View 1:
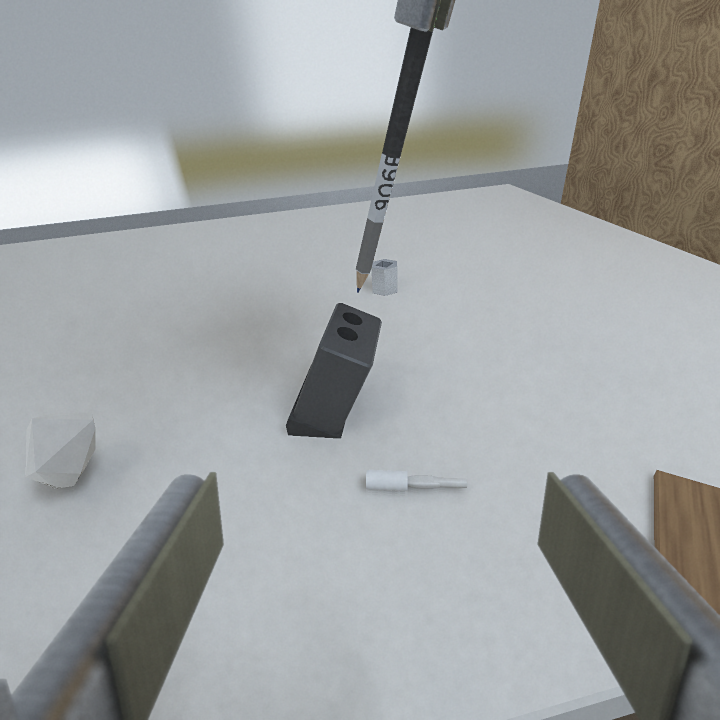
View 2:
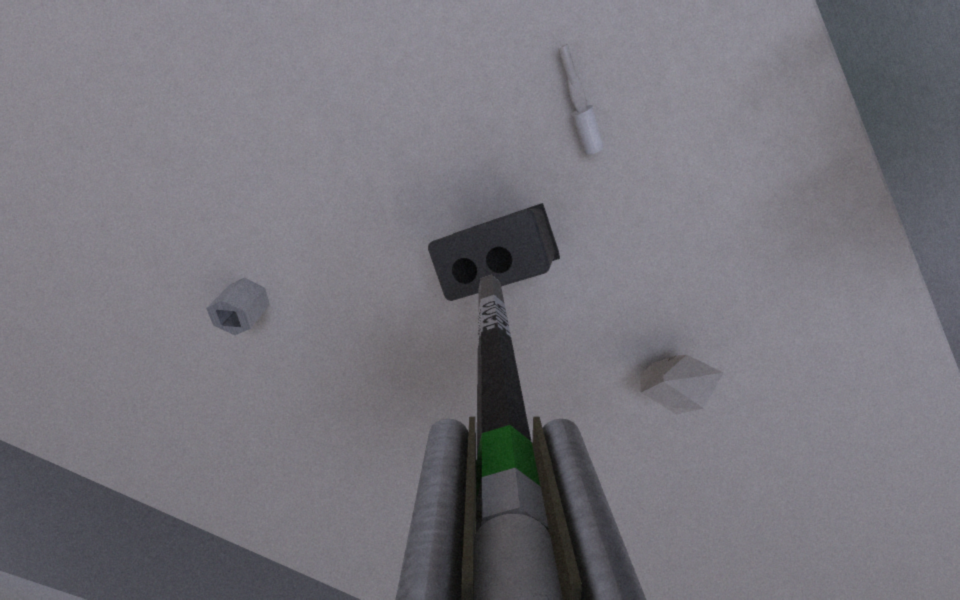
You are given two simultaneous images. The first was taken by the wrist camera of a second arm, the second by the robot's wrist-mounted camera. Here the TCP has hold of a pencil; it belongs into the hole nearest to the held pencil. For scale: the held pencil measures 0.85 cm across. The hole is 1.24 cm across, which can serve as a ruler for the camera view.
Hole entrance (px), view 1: (347, 333)
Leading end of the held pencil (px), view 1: (357, 292)
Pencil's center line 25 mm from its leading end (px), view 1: (367, 251)
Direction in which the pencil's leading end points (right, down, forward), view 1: [-0.19, 0.67, 0.71]
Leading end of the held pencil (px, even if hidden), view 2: (488, 276)
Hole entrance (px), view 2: (499, 260)
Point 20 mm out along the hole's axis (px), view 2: (490, 266)
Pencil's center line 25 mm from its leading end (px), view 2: (490, 292)
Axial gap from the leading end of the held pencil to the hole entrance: 25.5 mm
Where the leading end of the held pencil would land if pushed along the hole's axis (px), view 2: (499, 267)
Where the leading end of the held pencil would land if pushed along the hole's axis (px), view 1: (342, 330)

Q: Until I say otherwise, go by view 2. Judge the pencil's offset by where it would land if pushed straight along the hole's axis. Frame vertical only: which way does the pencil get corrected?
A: Toward the top

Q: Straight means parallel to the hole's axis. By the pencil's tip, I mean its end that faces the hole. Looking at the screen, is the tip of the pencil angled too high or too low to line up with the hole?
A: Too high

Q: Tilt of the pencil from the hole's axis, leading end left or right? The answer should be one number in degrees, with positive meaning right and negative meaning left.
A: -12

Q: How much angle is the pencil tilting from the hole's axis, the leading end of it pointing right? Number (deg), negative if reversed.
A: -12

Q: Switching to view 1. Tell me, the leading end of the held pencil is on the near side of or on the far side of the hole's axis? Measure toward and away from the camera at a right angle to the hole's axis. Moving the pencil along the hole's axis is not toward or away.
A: Far side

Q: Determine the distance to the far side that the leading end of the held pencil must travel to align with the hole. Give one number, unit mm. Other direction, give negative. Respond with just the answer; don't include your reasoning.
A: -0.9
